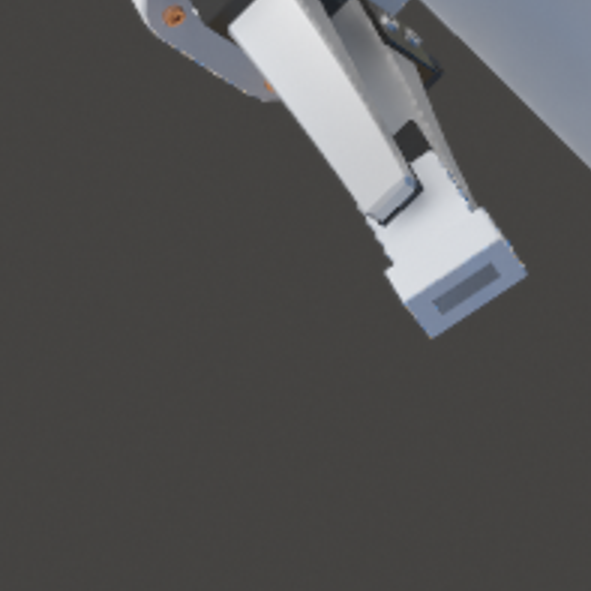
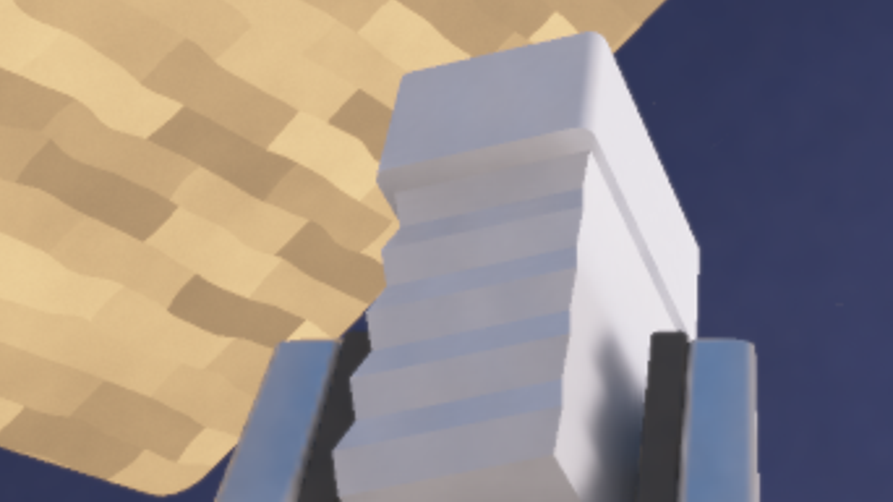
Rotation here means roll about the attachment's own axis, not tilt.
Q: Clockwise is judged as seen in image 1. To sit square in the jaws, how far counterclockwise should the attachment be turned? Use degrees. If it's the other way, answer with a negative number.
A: 15
